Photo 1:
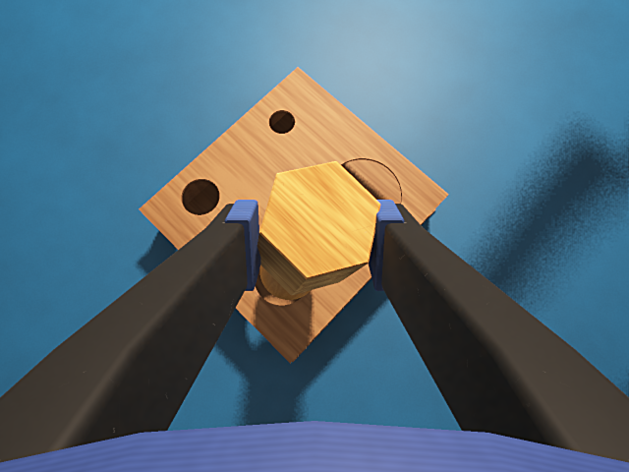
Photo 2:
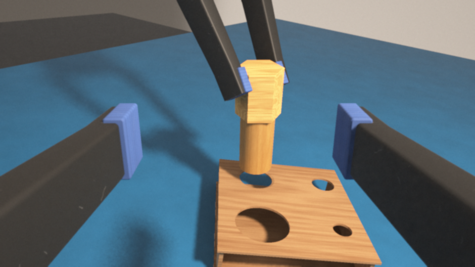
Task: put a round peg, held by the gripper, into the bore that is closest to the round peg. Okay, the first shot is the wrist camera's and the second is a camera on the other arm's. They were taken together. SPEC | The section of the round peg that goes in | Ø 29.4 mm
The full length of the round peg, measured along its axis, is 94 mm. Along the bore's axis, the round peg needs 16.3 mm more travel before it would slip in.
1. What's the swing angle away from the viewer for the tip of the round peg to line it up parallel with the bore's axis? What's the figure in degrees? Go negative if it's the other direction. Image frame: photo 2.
-7.1
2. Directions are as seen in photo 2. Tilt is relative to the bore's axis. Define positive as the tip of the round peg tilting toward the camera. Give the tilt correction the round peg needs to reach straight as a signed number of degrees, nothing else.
7.1
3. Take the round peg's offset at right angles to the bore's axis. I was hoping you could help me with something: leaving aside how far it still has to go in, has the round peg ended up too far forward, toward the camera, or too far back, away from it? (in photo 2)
forward
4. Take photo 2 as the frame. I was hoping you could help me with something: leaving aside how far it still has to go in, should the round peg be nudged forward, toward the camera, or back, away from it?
back
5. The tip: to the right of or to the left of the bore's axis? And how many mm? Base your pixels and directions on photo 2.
left, 3 mm
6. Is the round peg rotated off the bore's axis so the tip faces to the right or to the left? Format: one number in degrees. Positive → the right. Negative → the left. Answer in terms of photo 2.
+5.8
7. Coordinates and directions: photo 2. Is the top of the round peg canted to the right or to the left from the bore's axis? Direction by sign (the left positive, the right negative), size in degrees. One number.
+5.8
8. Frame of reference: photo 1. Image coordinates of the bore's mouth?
[282, 275]
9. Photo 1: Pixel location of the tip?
[289, 270]
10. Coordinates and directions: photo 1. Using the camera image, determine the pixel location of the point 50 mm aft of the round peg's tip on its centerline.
[302, 249]
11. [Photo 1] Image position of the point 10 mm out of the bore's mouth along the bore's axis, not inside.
[280, 272]
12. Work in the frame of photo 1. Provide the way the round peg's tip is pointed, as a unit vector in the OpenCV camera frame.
[-0.16, 0.24, 0.96]
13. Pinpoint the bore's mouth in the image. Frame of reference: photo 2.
[255, 177]
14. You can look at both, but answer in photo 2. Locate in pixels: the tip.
[255, 164]
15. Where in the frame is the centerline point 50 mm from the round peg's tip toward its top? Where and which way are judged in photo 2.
[257, 116]
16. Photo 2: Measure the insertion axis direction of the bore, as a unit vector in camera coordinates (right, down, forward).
[-0.13, 0.89, 0.43]
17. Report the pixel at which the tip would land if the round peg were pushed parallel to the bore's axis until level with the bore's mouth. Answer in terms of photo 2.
[252, 179]
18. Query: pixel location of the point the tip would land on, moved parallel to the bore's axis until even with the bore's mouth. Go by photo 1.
[290, 275]
